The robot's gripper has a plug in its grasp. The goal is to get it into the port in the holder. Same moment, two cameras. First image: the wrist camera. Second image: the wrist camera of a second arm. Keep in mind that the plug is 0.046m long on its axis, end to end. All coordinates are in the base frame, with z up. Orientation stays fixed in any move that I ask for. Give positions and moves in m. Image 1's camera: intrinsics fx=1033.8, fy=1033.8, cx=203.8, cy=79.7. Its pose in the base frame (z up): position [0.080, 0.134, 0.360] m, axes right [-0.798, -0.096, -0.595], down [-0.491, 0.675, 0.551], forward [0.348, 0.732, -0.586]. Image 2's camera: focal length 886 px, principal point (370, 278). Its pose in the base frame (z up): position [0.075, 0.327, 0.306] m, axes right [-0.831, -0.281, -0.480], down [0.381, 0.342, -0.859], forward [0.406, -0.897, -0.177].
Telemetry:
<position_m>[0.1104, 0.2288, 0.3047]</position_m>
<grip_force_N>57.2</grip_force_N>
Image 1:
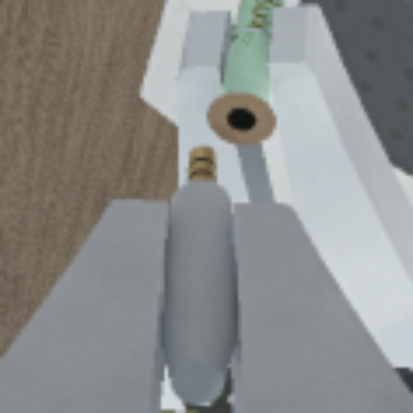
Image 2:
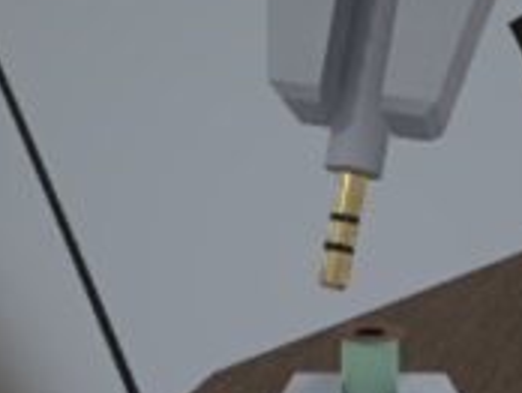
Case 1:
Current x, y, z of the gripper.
[0.1104, 0.2288, 0.3047]
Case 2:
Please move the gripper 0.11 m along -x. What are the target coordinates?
[0.0004, 0.2288, 0.3047]
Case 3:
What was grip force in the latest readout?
57.2 N
